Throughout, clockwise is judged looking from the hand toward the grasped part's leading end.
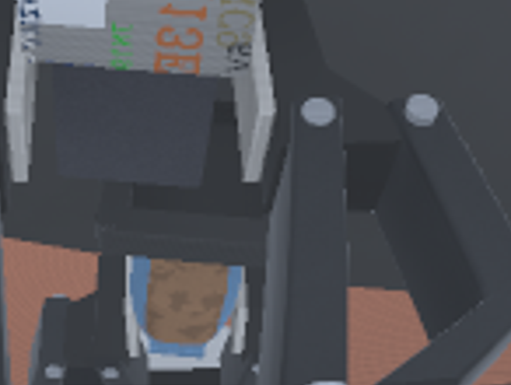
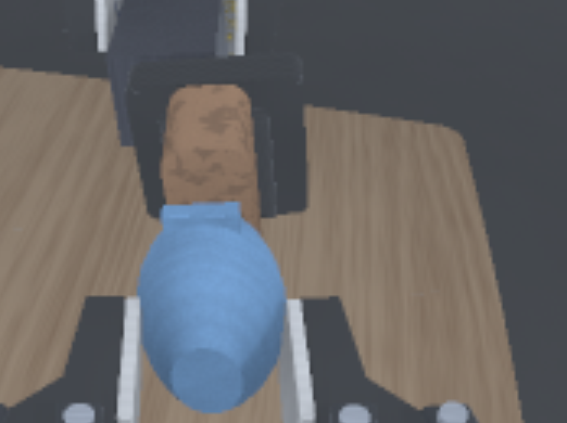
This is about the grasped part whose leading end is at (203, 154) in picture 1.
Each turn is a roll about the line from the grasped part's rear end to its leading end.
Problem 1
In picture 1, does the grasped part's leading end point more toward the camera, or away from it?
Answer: Toward
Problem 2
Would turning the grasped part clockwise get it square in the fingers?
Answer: Yes
